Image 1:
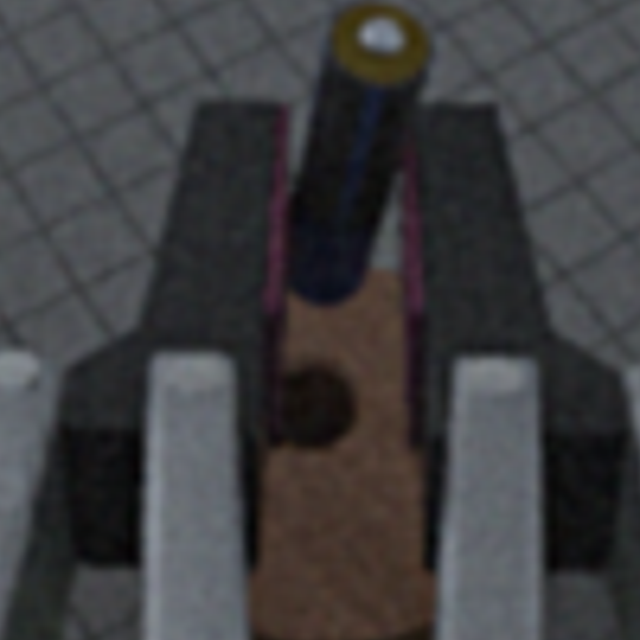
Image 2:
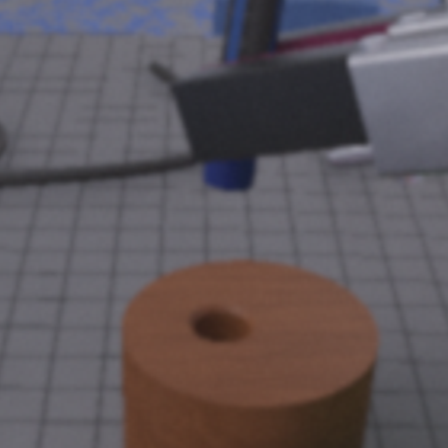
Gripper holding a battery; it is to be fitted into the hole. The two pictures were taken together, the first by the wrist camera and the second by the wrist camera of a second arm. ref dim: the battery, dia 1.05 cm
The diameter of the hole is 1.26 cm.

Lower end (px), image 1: [322, 269]
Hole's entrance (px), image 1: [311, 404]
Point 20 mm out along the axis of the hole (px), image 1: [309, 332]
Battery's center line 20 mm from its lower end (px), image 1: [345, 177]
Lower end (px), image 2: [227, 183]
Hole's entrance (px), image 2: [222, 322]
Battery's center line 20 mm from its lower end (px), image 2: [242, 90]
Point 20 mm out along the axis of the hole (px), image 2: [226, 243]
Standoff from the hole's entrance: 3.29 cm
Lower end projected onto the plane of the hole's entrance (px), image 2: [221, 317]
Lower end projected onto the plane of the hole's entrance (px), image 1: [323, 395]

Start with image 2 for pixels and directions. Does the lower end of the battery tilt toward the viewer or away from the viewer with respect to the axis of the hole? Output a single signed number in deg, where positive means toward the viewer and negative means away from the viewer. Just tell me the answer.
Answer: 6

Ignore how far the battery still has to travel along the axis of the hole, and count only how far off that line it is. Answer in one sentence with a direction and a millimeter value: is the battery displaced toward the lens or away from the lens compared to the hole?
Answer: It is displaced 2.0 mm away from the lens.

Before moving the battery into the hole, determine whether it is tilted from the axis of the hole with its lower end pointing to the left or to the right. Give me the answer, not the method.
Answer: Left

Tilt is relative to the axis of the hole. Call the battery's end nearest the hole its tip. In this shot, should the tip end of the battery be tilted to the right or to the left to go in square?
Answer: It should be tilted to the right.
